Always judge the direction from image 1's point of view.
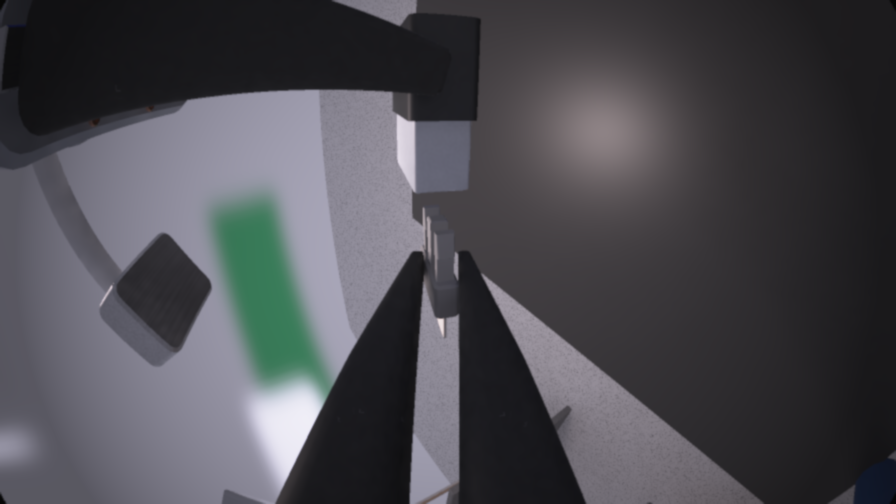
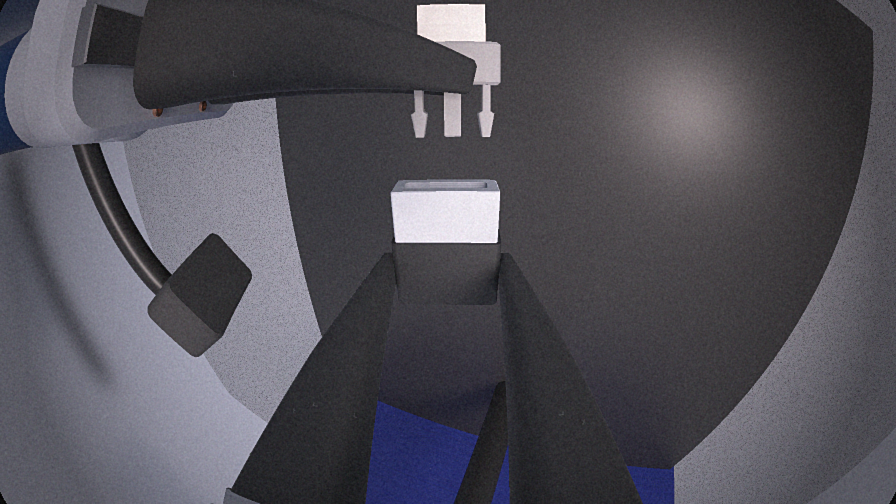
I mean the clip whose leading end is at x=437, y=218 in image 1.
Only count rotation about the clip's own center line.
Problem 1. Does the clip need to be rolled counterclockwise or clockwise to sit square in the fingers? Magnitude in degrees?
clockwise, 15°
